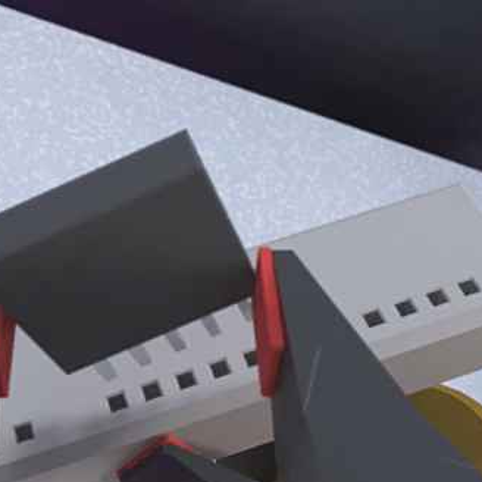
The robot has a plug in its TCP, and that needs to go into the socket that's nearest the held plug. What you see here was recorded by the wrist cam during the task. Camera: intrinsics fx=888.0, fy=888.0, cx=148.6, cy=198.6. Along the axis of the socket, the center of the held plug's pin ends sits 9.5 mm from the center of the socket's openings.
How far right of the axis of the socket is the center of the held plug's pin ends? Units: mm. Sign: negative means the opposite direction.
-0.1
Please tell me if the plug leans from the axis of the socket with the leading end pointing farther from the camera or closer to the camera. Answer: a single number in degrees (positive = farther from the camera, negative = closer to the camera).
+3
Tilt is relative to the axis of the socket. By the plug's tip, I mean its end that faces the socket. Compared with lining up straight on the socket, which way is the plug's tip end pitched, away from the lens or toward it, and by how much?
Away from the lens, 3°
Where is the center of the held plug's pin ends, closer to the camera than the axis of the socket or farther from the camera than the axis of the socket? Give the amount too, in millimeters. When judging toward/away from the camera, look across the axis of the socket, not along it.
closer, 0.3 mm
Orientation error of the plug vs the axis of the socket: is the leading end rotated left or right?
right
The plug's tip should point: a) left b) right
a
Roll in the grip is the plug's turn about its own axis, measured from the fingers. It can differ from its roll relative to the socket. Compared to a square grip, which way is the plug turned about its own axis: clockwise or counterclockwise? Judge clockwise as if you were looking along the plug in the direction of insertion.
counterclockwise
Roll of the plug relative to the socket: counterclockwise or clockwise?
clockwise
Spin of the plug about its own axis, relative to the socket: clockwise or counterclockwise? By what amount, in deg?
clockwise, 3 degrees
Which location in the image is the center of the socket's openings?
(185, 379)
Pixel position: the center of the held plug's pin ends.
(180, 345)
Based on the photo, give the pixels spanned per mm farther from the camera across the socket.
6.3
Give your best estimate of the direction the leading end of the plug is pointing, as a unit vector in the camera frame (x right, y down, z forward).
[0.33, 0.55, 0.76]
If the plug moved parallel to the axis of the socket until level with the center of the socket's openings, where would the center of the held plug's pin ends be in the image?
(185, 381)
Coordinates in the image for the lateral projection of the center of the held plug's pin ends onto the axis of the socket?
(180, 343)
